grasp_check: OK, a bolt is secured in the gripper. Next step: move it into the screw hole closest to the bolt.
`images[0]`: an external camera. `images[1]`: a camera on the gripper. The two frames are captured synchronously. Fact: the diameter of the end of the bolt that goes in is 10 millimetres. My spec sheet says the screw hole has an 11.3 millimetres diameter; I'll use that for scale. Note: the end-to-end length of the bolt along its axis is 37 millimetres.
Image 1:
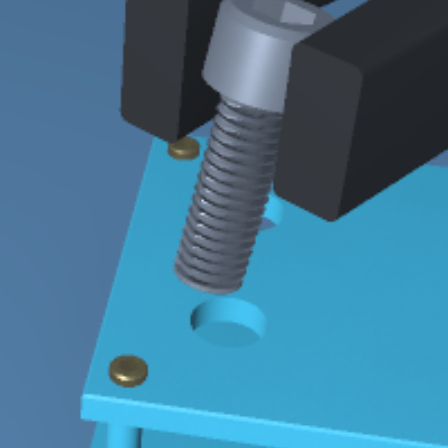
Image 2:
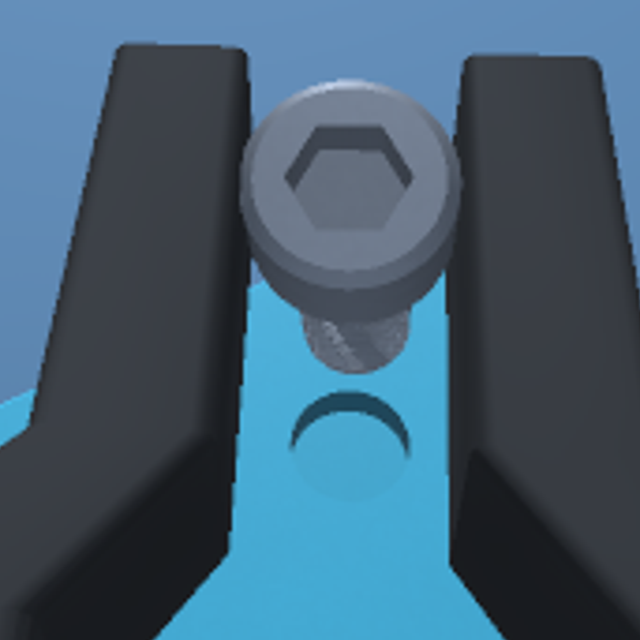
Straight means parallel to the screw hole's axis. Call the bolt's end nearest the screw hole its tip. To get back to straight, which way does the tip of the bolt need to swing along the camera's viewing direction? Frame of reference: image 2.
Toward the camera
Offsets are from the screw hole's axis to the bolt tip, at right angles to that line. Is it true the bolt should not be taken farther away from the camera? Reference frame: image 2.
Yes
